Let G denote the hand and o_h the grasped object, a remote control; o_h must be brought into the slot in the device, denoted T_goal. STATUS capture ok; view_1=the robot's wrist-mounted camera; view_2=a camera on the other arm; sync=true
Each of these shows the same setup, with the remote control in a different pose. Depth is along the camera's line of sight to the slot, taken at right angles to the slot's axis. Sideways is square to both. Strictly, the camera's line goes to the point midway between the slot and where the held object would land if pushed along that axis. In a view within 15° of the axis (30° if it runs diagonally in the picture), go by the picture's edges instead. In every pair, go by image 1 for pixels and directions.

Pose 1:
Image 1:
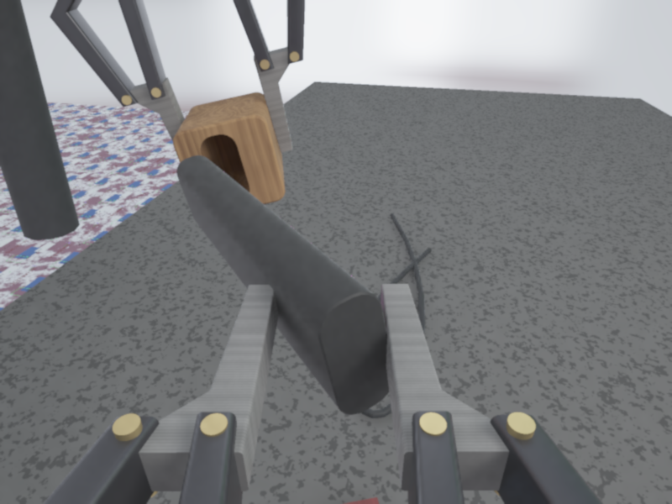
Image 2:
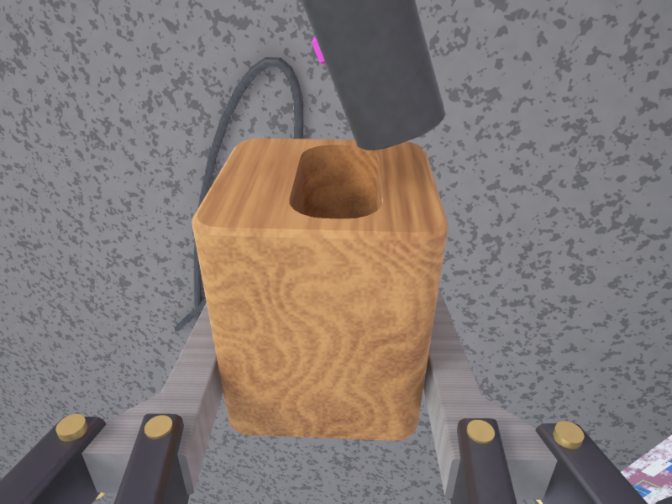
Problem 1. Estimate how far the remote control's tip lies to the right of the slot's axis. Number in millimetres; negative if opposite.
-8
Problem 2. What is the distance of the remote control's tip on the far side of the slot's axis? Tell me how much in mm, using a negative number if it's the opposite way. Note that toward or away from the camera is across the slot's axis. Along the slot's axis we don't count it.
8
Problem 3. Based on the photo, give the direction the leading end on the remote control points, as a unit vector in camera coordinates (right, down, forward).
[-0.48, -0.37, 0.80]

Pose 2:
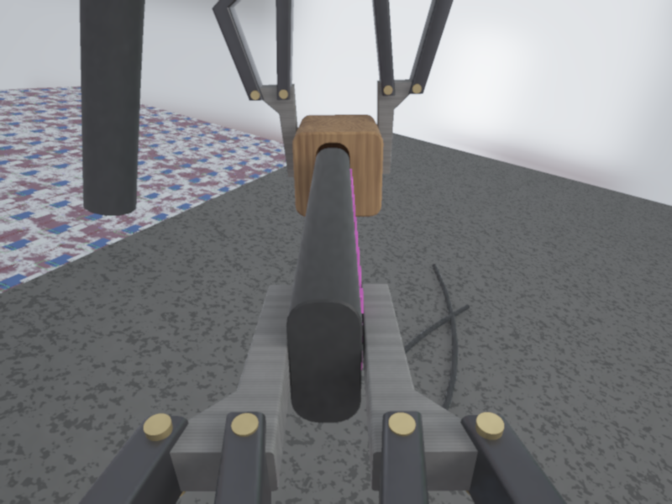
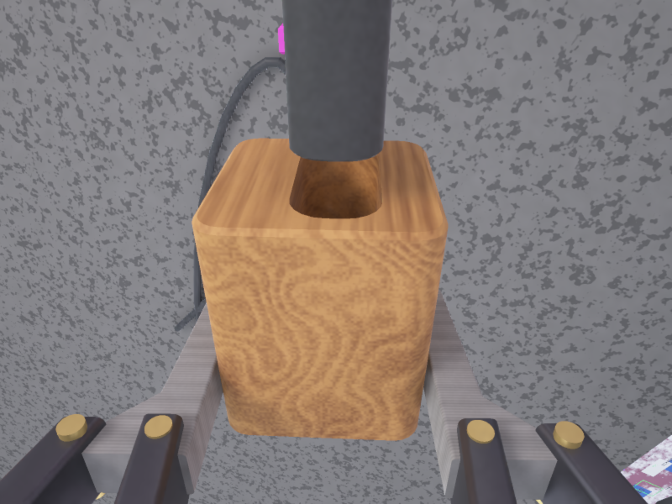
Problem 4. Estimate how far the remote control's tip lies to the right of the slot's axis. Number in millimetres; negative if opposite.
0
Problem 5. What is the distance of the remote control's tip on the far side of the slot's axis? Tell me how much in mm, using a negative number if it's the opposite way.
0
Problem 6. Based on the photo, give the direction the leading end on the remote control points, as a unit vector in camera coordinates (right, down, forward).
[0.01, -0.42, 0.91]

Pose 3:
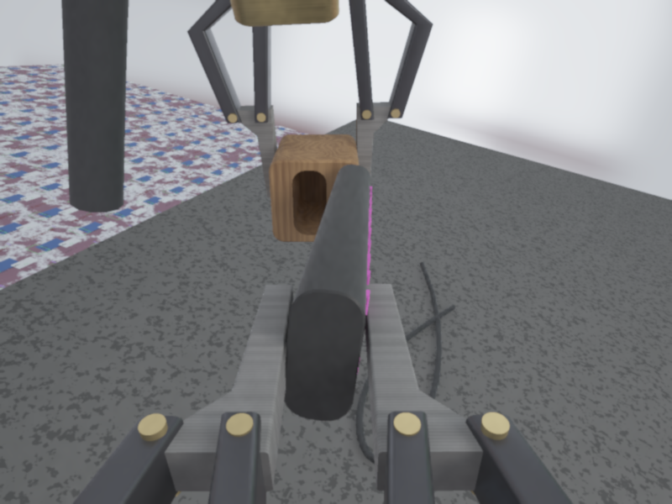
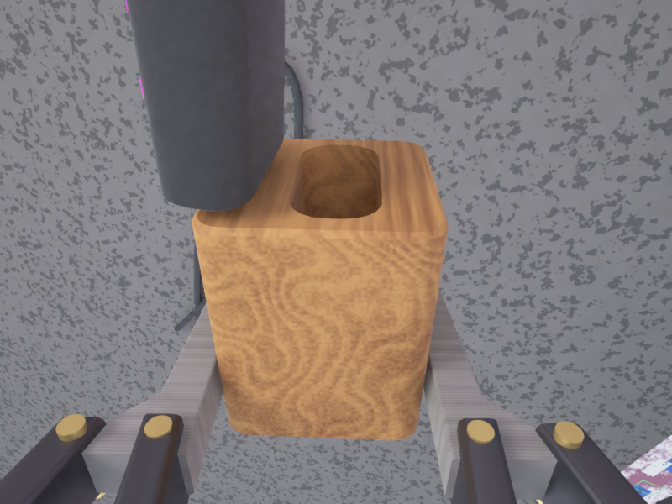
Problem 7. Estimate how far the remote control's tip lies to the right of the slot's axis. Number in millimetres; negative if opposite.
20
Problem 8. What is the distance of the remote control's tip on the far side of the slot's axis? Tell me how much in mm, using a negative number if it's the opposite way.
-5
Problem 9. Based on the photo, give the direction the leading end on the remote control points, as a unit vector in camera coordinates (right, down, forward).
[0.07, -0.36, 0.93]

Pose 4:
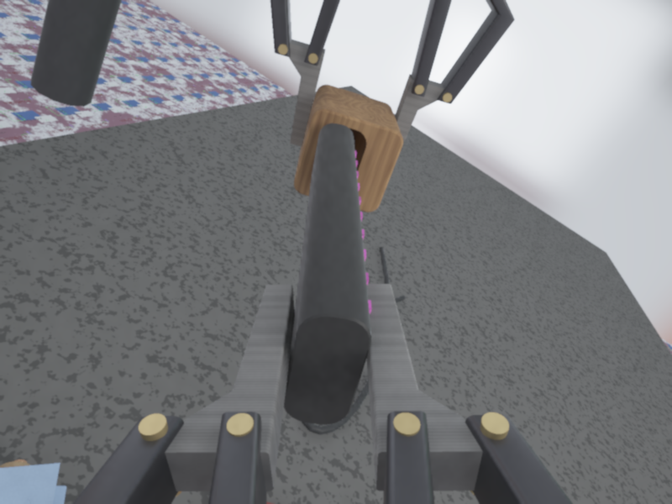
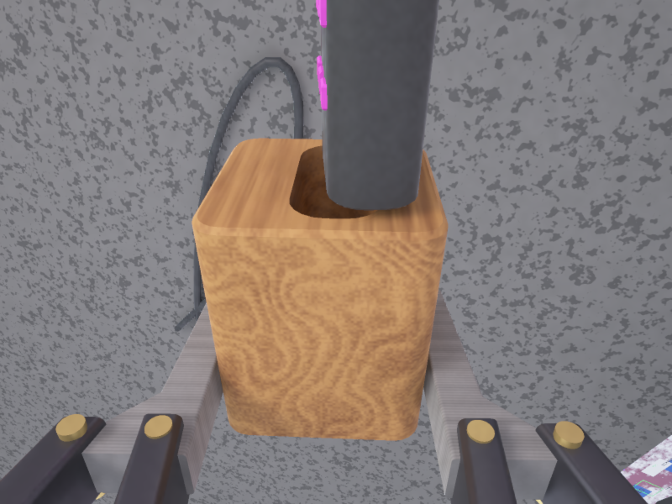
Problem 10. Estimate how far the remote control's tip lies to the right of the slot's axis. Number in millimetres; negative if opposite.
-5
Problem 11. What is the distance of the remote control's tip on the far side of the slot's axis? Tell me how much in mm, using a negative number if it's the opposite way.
-3
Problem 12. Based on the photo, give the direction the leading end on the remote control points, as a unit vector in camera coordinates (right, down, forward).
[0.00, -0.51, 0.86]

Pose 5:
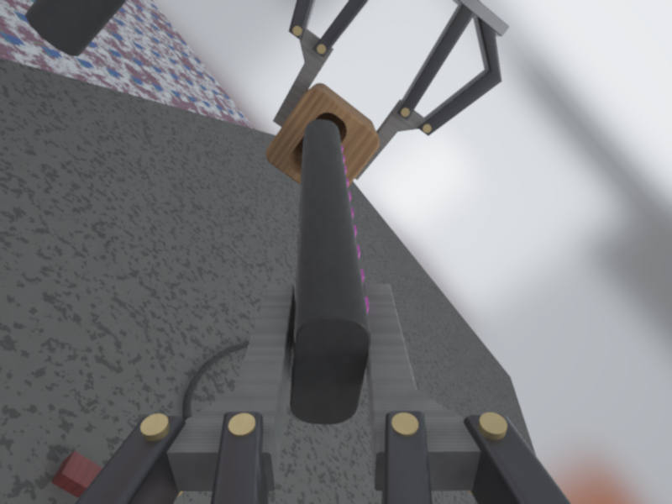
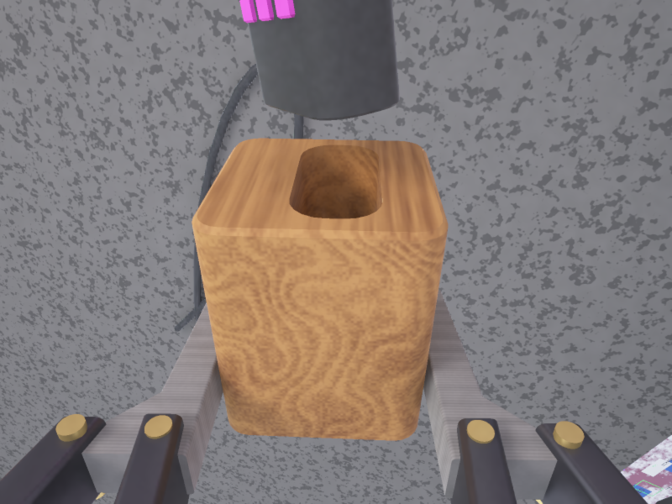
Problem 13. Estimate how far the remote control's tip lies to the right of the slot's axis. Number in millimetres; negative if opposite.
2
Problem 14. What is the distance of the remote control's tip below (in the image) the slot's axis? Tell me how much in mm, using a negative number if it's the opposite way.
2
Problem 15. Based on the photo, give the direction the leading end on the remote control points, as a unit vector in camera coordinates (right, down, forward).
[-0.04, -0.53, 0.85]
